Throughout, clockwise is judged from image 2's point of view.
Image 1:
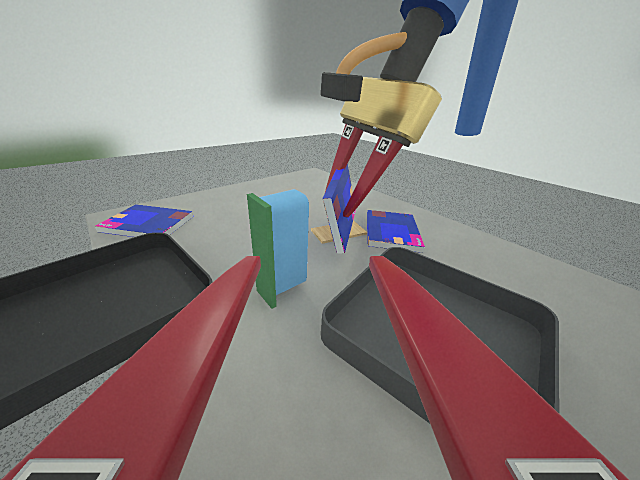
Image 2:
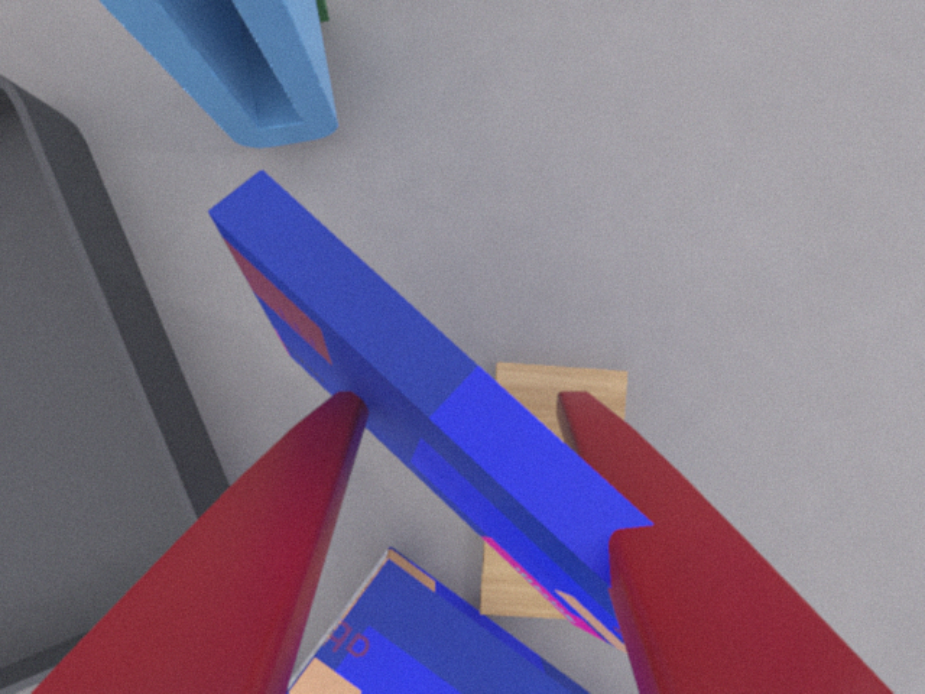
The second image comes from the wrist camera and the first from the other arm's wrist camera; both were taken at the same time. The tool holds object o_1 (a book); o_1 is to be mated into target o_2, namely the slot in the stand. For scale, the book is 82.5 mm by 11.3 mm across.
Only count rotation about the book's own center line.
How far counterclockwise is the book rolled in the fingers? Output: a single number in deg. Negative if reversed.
-11

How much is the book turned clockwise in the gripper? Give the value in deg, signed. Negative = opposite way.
+11

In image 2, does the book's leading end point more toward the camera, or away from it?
away
